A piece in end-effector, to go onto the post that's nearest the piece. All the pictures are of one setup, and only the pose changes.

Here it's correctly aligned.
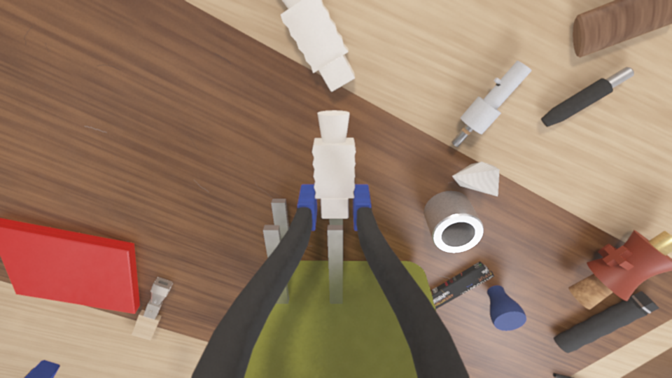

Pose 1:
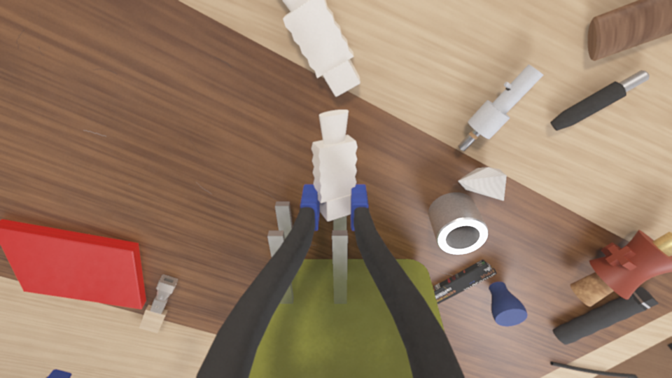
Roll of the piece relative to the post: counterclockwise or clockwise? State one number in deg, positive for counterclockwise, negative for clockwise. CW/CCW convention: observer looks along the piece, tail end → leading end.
27
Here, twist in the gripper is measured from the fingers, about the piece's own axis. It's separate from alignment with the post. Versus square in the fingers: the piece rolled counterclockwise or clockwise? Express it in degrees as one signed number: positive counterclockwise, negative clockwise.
27
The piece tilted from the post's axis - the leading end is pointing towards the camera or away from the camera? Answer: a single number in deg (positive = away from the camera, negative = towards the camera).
-4
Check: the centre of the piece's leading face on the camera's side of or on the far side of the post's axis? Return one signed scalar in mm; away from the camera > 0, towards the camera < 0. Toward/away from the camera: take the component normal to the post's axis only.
3
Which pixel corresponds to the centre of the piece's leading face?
[335, 212]
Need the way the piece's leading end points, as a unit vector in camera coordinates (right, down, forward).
[0.01, 0.84, 0.54]

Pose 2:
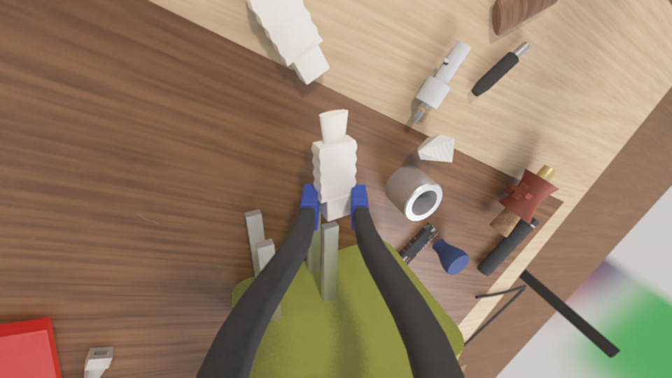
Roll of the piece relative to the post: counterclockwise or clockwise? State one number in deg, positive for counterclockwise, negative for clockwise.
4
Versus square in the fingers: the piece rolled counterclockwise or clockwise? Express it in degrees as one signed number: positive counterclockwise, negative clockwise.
29
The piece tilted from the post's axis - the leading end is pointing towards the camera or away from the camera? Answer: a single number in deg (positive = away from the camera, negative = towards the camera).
-2
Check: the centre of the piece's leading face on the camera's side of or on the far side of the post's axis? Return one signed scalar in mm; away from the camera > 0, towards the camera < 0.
4
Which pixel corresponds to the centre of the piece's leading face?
[335, 212]
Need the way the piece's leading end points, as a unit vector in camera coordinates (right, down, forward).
[0.01, 0.84, 0.54]

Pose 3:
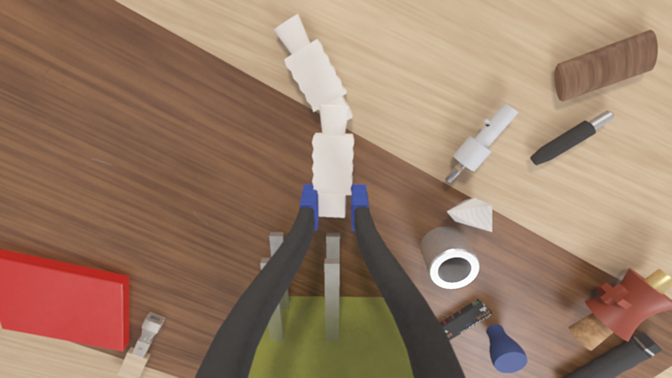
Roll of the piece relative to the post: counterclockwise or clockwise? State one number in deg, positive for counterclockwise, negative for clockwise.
-4
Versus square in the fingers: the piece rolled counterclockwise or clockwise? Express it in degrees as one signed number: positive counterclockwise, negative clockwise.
-3
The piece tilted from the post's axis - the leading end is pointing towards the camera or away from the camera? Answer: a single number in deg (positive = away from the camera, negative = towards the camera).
-7
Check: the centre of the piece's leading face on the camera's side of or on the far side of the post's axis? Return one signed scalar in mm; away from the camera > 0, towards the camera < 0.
4
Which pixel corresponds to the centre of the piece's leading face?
[332, 213]
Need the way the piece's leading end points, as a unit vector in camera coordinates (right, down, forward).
[-0.02, 0.94, 0.33]

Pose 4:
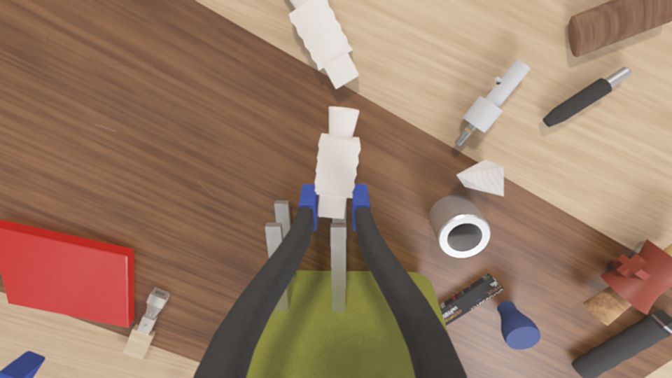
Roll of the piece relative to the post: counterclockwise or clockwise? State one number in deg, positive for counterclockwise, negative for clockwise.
1
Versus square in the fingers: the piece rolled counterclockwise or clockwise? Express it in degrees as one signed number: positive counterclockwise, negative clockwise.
0
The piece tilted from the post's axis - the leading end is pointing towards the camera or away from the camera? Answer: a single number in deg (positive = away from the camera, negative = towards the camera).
0
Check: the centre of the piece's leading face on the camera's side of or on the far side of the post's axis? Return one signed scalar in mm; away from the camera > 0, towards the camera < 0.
0
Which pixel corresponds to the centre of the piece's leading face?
[330, 213]
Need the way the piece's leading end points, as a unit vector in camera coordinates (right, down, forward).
[-0.12, 0.90, 0.43]

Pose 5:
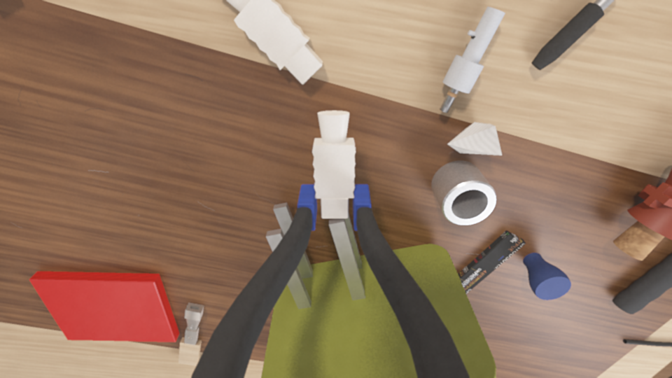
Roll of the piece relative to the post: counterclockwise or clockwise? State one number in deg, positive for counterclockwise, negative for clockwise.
-1
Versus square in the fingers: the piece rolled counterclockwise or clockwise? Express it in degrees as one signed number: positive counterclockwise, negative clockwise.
0
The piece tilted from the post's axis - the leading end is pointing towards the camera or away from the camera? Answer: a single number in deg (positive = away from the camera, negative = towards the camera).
3
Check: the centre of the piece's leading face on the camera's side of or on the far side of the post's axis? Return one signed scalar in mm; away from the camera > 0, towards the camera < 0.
2
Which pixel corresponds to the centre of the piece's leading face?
[335, 212]
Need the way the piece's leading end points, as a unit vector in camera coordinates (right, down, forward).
[0.01, 0.84, 0.54]
